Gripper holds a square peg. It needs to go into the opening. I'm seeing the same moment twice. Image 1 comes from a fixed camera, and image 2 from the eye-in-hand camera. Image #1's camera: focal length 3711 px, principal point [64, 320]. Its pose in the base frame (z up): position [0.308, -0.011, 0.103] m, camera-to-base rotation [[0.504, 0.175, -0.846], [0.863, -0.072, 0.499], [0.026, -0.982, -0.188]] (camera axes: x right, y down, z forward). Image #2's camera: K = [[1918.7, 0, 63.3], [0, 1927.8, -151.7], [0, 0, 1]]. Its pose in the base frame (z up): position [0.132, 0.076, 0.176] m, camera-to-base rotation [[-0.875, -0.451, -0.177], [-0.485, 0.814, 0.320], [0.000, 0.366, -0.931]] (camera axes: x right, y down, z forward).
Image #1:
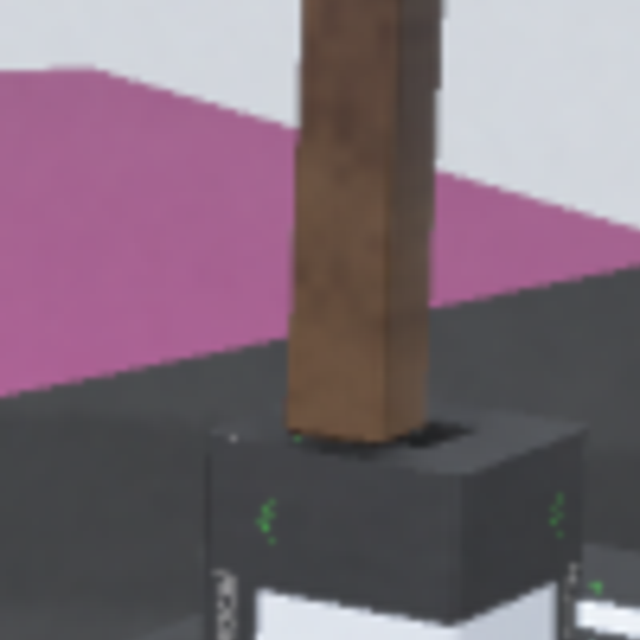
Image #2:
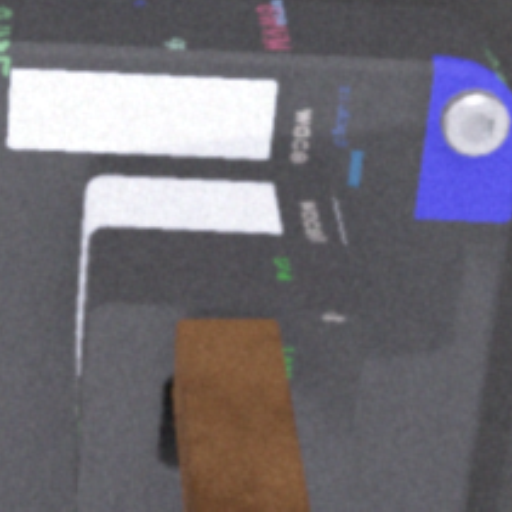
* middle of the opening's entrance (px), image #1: [399, 429]
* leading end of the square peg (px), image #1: [354, 431]
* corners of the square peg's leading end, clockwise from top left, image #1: [290, 433], [333, 417], [419, 429], [377, 446]
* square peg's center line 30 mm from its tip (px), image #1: [370, 57]
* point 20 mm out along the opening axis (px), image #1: [410, 186]
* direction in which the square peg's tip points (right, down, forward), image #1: [-0.03, 0.98, 0.19]
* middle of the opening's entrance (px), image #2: [218, 424]
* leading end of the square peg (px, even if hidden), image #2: [225, 358]
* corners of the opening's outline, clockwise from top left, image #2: [165, 374], [280, 379], [269, 472], [157, 468]
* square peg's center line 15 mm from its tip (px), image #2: [240, 476]
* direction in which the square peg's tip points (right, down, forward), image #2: [0.00, -0.37, 0.93]
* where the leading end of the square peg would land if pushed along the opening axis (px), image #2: [224, 350]
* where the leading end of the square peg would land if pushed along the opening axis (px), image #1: [354, 445]
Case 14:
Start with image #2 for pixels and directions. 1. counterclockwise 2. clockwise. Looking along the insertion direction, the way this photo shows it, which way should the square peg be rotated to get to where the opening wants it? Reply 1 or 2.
2
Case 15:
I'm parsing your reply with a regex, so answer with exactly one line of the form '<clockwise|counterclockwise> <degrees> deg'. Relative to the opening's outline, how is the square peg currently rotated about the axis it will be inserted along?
counterclockwise 3.0 deg
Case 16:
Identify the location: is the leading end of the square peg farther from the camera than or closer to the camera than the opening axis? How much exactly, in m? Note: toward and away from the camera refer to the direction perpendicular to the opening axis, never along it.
closer, 0.0075 m
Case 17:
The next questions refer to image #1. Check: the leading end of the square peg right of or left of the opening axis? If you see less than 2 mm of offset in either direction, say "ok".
left
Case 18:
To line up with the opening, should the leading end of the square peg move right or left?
right
